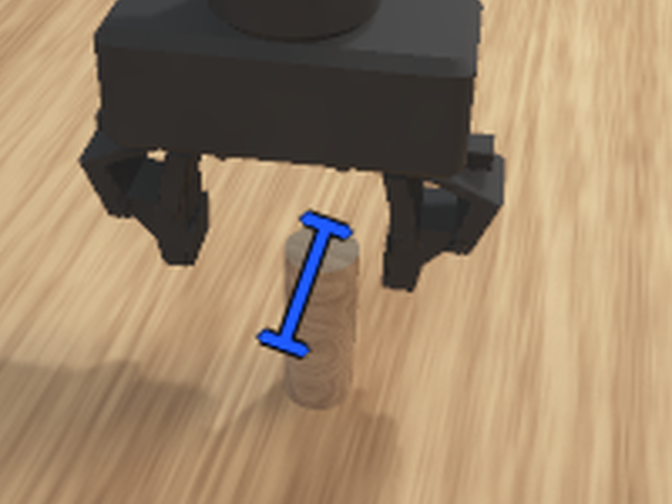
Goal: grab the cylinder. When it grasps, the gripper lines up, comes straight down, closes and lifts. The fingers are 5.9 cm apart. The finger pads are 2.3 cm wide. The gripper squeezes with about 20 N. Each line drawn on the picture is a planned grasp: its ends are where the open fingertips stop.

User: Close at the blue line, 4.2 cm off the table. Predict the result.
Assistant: It's held firmly, and lifts cleanly.
